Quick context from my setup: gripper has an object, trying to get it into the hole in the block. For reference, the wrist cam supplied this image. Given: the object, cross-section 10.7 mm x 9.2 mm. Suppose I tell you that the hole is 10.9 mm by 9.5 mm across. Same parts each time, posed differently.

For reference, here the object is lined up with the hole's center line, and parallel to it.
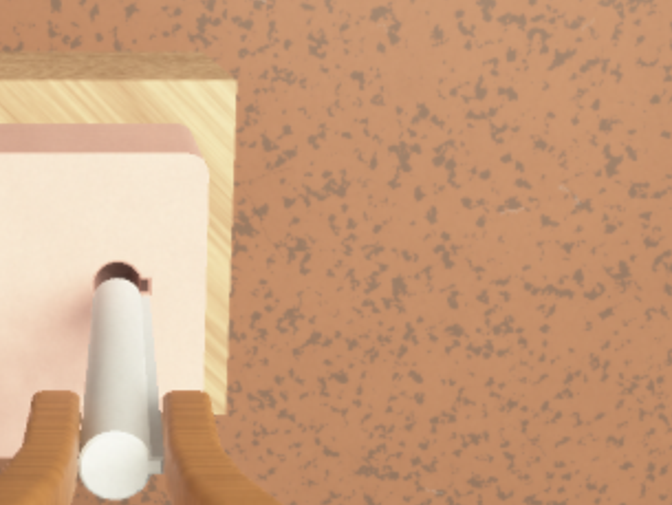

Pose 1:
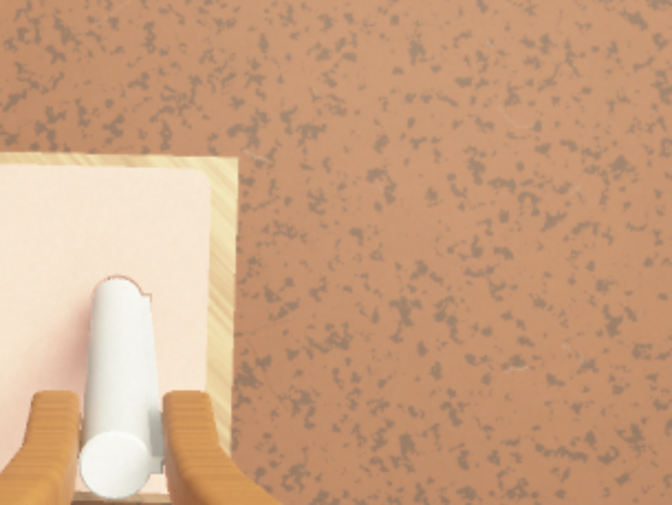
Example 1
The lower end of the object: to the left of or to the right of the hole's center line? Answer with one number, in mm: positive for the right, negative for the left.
0.1

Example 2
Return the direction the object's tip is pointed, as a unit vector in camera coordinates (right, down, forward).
[0.00, -0.32, 0.95]

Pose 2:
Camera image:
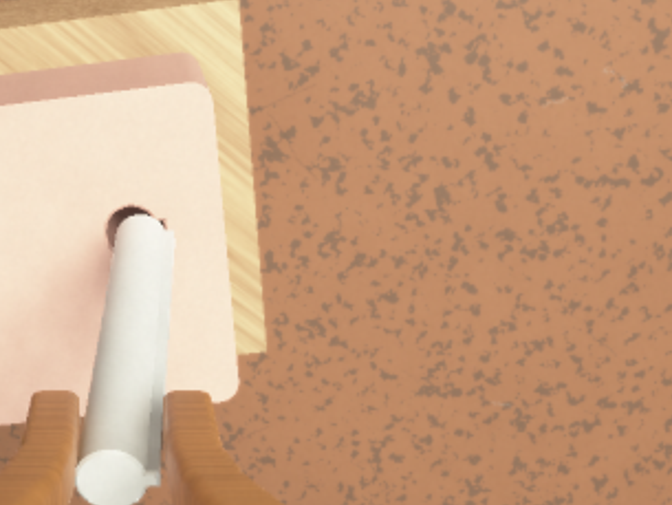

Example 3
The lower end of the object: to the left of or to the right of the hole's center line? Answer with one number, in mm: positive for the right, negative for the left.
1.9

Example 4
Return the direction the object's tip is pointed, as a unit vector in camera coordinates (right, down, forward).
[0.07, -0.51, 0.86]

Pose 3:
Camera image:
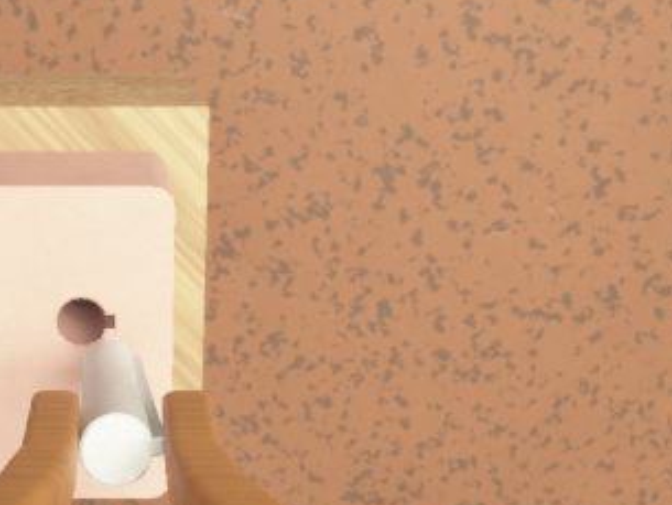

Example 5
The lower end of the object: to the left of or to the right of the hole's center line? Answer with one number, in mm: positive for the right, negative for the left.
5.5

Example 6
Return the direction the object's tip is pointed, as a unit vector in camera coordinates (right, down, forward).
[-0.03, -0.14, 0.99]

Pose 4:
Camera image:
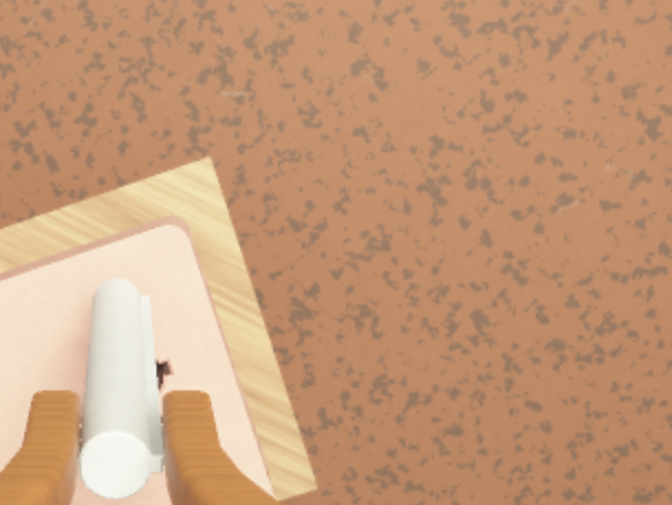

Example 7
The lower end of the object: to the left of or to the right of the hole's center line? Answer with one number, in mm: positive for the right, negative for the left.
-4.0

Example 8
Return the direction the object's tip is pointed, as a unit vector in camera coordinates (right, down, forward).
[0.00, -0.32, 0.95]
